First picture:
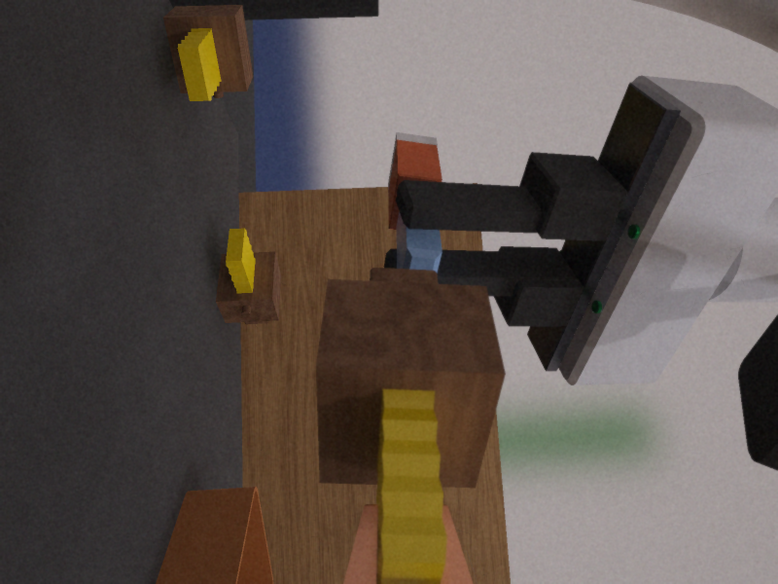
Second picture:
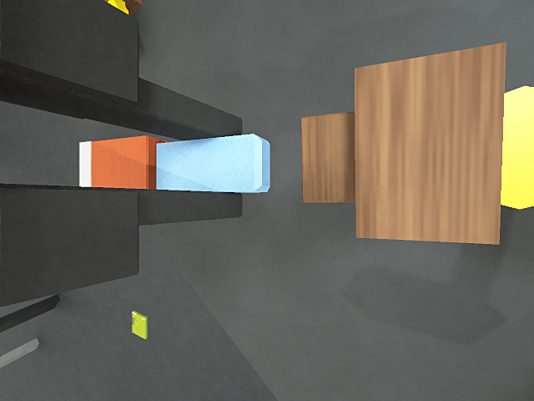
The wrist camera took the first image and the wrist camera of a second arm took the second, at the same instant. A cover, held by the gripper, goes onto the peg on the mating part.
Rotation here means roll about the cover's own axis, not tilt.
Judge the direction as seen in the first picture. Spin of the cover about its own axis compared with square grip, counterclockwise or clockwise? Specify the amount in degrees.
clockwise, 3.3°
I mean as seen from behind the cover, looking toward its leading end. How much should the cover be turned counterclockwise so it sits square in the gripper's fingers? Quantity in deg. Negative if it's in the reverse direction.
3.3
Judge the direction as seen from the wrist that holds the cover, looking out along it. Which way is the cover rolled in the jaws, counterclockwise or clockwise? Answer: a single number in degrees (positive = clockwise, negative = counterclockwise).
3.3
